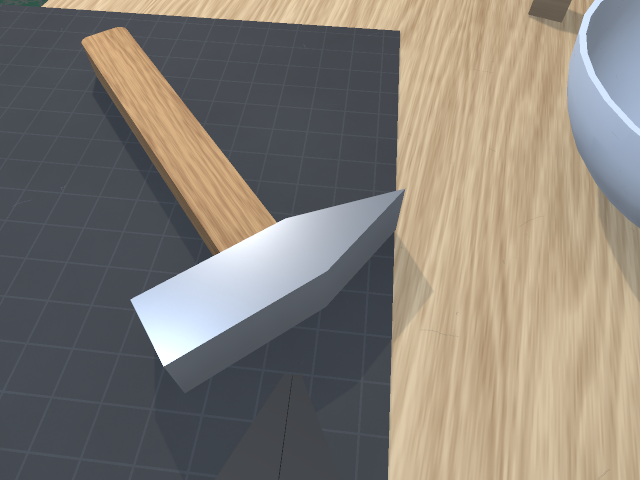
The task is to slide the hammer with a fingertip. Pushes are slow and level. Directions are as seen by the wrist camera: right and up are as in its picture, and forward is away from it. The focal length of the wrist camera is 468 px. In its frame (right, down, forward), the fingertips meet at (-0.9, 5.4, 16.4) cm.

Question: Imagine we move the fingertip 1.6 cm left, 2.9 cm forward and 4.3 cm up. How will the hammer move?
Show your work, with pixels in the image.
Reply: The push goes from (293, 393) to (258, 266).
In the image, it goes mostly up.
The center of mass is at (255, 268). Projected to the push's height, it's at (252, 256).
The push's line passes through the center of mass.
Pushing up, through the center of mass, slides it with almost no turn.
Answer: It slides along with almost no turn.

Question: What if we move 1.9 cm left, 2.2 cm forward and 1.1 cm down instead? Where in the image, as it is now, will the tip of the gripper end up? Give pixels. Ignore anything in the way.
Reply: (248, 401)
